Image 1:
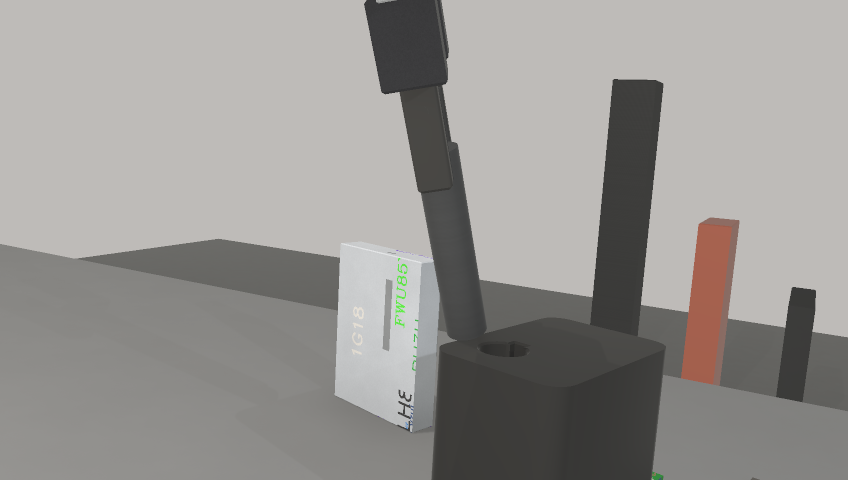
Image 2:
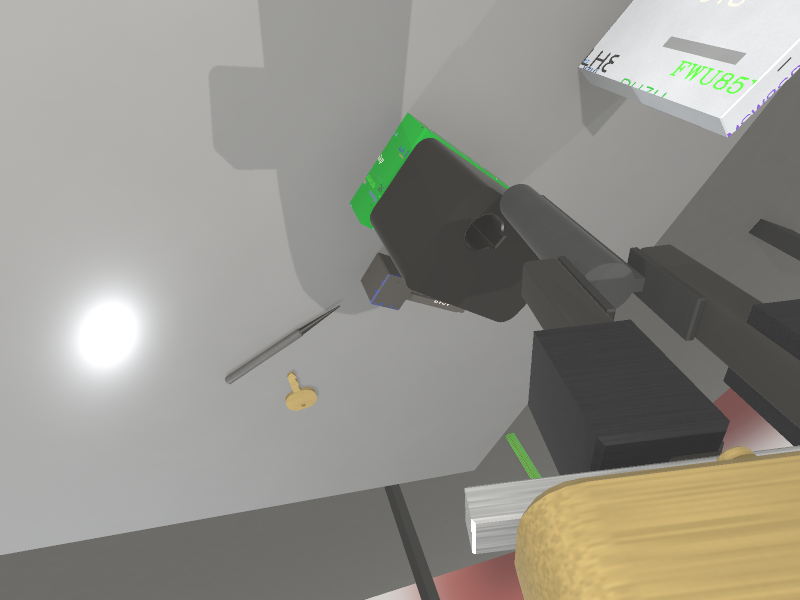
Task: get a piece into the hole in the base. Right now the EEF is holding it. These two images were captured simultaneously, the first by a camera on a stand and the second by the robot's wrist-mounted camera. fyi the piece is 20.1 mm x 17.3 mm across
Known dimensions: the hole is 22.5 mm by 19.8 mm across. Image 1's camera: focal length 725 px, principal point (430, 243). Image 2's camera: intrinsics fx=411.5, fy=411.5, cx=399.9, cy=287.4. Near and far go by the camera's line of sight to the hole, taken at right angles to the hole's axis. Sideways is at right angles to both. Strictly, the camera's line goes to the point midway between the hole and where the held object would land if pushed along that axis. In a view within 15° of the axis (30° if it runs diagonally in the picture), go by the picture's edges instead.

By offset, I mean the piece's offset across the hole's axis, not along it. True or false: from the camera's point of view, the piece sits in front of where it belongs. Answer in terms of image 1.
False
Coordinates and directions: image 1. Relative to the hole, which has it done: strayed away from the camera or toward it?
away
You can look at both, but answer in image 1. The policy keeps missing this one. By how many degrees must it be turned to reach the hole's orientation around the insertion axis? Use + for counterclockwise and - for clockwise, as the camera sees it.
-40°
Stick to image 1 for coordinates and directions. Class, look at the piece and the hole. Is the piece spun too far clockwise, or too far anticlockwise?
anticlockwise
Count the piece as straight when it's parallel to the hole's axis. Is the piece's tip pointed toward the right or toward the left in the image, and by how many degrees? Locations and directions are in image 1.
Toward the right, 11°
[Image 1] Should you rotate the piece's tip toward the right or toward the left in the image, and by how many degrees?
Toward the left, 11°
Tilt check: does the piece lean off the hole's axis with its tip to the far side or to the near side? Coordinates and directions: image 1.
Far side
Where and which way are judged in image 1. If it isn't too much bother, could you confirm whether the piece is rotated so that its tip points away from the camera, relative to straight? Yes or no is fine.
Yes
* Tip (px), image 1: (466, 329)
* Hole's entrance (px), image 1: (503, 348)
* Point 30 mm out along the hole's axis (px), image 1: (508, 276)
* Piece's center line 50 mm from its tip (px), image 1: (448, 221)
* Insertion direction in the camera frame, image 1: [-0.06, 0.99, 0.15]
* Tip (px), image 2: (518, 202)
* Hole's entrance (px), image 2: (484, 233)
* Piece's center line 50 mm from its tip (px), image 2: (562, 246)
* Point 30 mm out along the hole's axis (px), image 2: (518, 269)
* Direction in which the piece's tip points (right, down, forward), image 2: [-0.07, -0.49, 0.87]
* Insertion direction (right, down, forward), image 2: [-0.34, -0.62, 0.71]
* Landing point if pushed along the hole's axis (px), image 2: (514, 199)
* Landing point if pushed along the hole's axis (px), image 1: (466, 336)
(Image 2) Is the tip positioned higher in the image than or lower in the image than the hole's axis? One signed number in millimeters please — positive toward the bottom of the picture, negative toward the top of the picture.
-20.8
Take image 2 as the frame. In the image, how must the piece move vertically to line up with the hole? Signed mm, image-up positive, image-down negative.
-20.8 mm
